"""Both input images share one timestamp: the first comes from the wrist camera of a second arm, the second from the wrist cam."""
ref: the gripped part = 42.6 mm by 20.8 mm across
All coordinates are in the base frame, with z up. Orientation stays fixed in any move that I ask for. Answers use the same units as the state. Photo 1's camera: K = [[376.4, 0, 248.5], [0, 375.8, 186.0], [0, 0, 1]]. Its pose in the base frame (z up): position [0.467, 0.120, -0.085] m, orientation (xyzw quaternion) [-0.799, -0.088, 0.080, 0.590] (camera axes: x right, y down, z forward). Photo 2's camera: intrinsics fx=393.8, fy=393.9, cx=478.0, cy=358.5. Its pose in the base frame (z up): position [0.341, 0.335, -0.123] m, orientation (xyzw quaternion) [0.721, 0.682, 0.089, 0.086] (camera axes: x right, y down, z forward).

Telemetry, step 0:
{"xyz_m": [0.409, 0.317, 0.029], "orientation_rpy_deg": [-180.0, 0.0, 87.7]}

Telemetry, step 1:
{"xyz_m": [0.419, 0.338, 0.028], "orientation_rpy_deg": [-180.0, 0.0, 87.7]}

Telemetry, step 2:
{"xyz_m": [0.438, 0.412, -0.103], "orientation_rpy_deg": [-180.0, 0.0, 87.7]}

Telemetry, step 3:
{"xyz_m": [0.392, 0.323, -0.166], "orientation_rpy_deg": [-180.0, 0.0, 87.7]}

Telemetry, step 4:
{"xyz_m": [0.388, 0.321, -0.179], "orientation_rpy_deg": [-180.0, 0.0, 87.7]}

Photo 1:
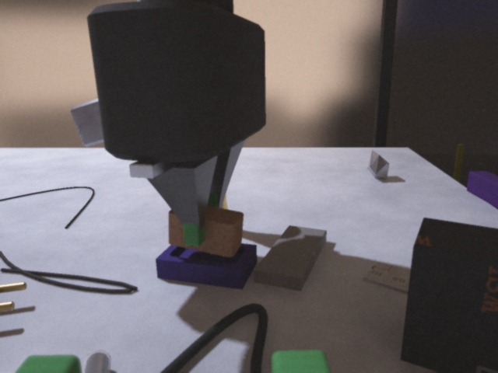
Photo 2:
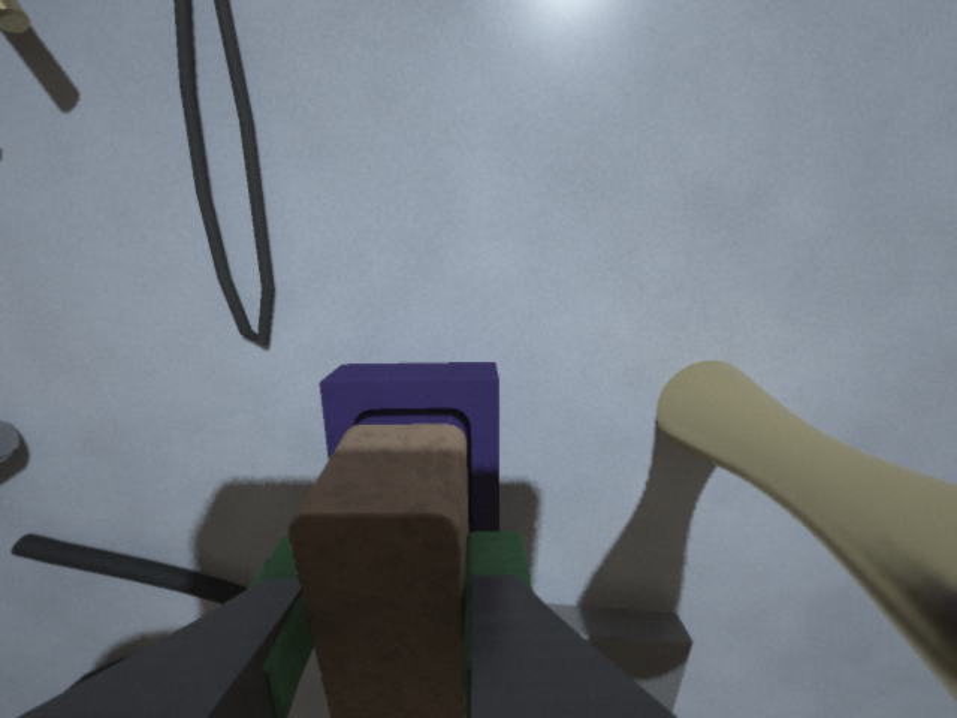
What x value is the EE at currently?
0.388
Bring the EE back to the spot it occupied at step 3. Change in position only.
[0.004, 0.002, 0.013]
